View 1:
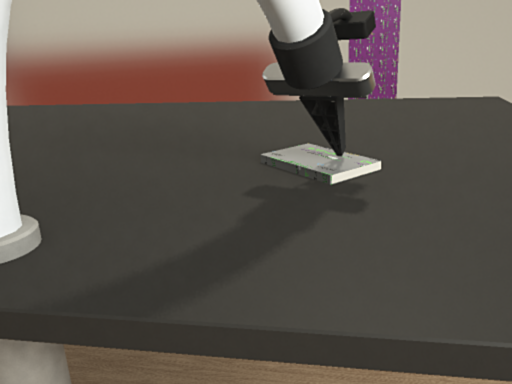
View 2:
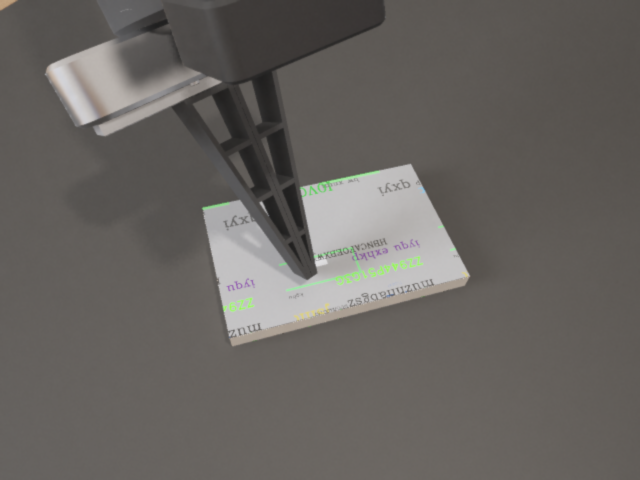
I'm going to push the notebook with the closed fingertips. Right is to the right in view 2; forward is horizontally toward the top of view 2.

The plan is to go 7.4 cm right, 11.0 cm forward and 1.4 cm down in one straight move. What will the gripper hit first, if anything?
The notebook
